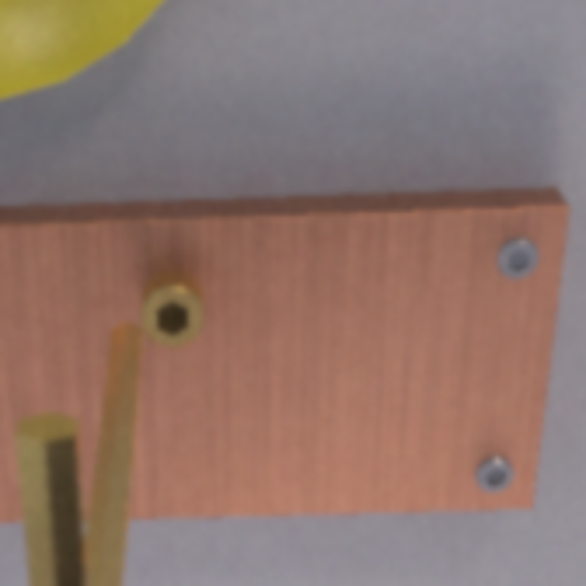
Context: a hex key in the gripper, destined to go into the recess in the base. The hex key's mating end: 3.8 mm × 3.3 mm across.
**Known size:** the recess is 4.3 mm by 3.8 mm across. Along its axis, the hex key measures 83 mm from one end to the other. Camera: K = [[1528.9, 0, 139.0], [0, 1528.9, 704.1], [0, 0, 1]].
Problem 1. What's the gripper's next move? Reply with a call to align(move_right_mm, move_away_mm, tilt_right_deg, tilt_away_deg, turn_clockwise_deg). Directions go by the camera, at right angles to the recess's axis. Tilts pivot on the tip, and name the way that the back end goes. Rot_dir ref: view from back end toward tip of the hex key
align(4.9, 1.8, 1, 0, 0)
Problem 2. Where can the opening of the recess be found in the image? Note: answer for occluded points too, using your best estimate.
[172, 318]
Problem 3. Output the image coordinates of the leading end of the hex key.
[127, 336]
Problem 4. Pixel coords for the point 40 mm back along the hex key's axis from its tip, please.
[109, 515]
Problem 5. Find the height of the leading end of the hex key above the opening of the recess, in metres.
0.0100 m
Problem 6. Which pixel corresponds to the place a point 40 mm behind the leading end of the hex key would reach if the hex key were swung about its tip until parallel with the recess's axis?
[116, 513]
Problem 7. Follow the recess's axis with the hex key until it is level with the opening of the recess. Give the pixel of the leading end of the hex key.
[129, 302]
